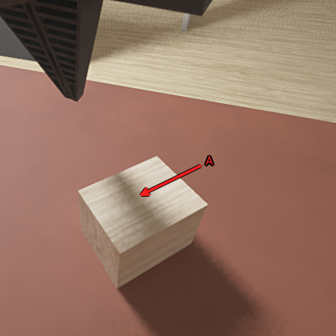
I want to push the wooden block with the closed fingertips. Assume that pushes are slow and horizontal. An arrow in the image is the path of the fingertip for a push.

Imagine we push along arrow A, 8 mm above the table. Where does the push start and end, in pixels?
From (200, 166) to (141, 194)

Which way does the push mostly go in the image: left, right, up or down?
left

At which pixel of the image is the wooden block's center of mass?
(137, 218)

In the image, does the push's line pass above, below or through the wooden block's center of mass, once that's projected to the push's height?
Above it

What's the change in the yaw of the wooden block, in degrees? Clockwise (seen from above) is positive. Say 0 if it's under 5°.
-28
